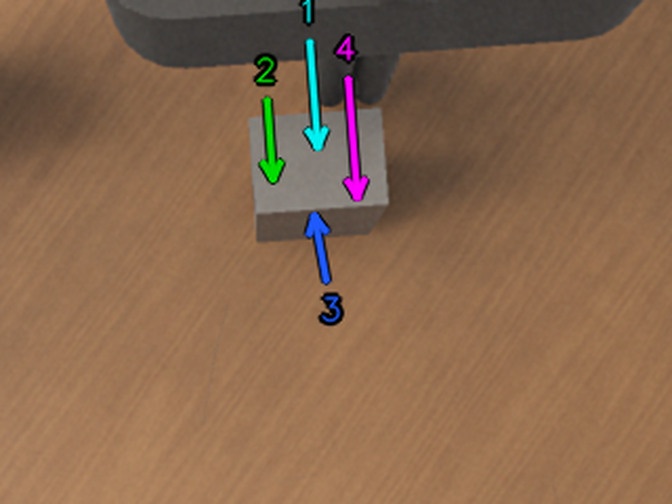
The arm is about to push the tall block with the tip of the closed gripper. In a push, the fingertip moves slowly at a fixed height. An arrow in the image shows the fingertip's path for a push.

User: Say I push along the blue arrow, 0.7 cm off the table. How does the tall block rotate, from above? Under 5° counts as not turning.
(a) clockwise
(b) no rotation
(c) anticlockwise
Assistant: b
